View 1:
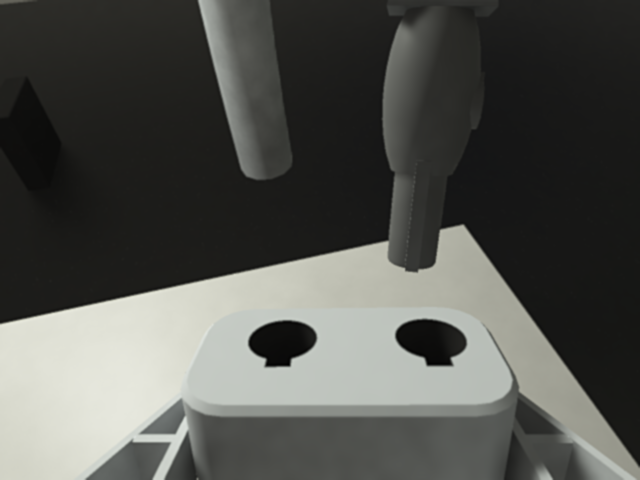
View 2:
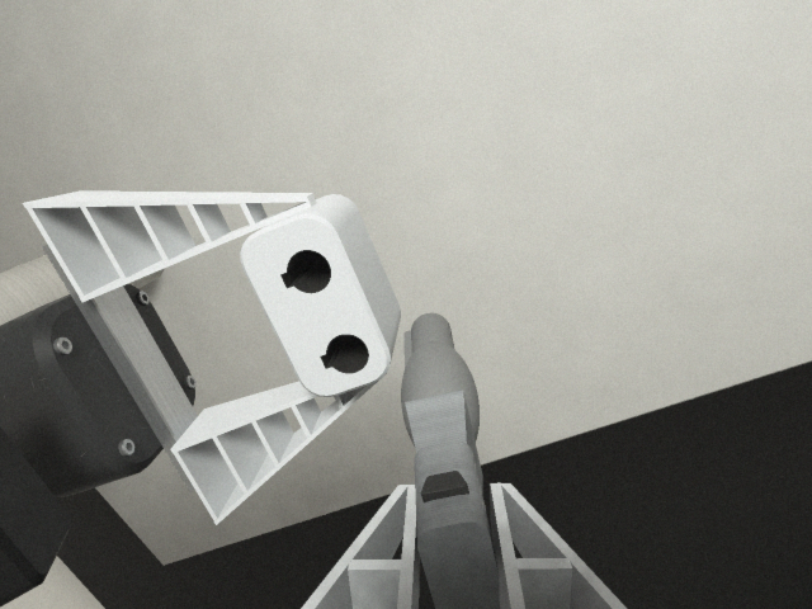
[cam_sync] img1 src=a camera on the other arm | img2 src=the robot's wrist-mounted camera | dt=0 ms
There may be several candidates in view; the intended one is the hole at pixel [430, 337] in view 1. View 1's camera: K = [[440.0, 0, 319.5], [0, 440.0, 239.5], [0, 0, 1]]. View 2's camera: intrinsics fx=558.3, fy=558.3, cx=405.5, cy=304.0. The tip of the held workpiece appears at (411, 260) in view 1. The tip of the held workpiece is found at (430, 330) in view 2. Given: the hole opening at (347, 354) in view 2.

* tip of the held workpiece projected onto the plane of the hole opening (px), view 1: (410, 273)
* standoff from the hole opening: 3.0 mm

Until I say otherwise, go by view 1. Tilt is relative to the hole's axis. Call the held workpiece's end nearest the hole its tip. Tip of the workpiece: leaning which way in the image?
Left

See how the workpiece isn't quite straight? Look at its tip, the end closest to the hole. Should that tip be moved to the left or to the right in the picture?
Right
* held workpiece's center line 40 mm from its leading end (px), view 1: (433, 62)

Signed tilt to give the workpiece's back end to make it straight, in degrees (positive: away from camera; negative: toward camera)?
-4.0°

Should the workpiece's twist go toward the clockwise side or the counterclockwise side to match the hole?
counterclockwise

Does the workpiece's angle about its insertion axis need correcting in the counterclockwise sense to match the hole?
Yes.

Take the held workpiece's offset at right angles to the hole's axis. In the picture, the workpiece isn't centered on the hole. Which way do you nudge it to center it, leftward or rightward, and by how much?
Rightward, 4.4 mm
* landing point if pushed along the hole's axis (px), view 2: (431, 326)
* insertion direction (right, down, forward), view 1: [0.03, 0.93, 0.37]
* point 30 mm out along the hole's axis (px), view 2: (325, 408)

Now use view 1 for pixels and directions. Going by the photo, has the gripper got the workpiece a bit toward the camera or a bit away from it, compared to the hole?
A bit away from the camera, 24.0 mm.

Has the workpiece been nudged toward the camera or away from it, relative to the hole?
Away from it
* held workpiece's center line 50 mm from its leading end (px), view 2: (445, 444)
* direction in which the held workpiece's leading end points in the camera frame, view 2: [-0.01, -0.36, 0.93]

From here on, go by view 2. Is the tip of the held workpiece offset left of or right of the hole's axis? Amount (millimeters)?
right, 20.0 mm

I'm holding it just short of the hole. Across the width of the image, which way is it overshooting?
To the right.

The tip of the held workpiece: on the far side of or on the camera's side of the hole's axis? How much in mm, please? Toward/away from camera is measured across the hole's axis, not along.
camera's side, 13.9 mm

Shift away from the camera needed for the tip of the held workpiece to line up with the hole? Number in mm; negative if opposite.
13.9
